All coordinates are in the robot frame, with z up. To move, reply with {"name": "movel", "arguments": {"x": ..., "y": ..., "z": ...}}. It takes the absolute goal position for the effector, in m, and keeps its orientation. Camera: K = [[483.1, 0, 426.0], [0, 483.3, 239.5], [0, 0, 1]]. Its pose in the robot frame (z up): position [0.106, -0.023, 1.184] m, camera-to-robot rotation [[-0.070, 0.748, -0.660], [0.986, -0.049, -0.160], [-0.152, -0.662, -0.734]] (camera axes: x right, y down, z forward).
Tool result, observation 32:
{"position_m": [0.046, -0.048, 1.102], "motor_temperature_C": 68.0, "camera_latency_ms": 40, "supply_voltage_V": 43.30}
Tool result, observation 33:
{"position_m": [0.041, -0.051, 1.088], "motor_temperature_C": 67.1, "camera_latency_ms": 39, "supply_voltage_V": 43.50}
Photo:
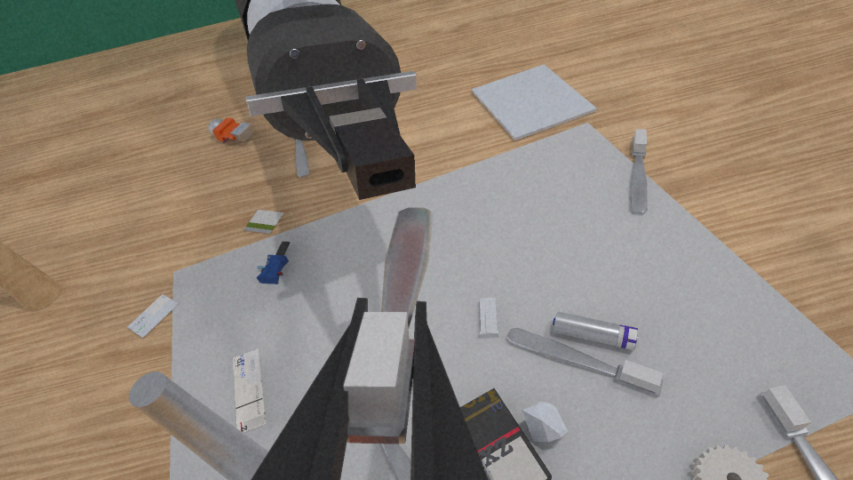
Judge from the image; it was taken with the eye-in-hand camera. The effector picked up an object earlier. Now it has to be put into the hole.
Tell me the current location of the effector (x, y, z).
[0.041, -0.051, 1.088]

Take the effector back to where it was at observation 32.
{"name": "movel", "arguments": {"x": 0.046, "y": -0.048, "z": 1.102}}

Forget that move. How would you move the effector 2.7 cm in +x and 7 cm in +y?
{"name": "movel", "arguments": {"x": 0.068, "y": 0.019, "z": 1.088}}

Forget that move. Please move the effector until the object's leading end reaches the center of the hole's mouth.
{"name": "movel", "arguments": {"x": 0.020, "y": -0.065, "z": 1.086}}
